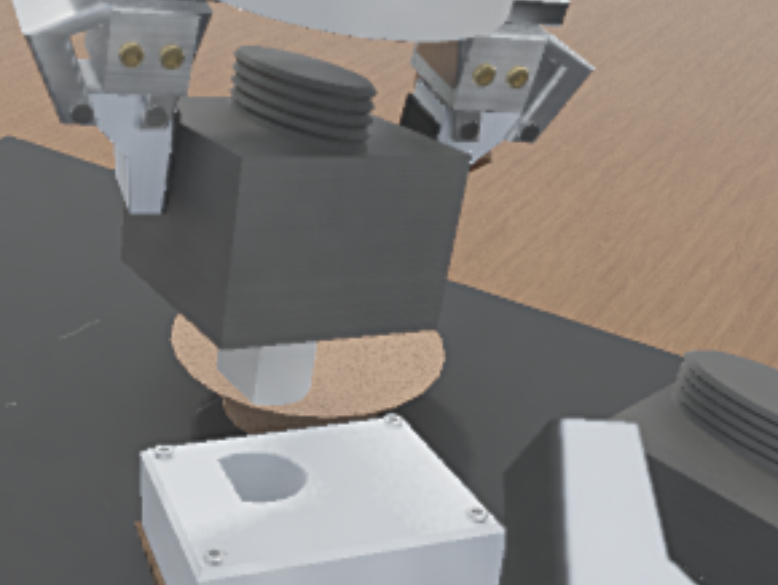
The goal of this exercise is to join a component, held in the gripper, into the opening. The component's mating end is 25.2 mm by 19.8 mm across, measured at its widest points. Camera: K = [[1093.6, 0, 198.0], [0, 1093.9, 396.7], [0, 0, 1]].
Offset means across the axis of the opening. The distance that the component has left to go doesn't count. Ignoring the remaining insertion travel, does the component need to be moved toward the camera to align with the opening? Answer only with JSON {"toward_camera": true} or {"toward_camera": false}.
{"toward_camera": false}

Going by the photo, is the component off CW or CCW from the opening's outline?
It's off 9° CCW.

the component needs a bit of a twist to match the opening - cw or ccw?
cw

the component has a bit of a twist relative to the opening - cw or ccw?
ccw

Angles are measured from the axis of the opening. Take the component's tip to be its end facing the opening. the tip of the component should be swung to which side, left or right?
right

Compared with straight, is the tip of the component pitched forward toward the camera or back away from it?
The tip is pitched forward toward the camera.

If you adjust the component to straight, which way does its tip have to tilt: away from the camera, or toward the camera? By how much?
Away from the camera, 2 degrees

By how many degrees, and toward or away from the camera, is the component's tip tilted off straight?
2 degrees, toward the camera.
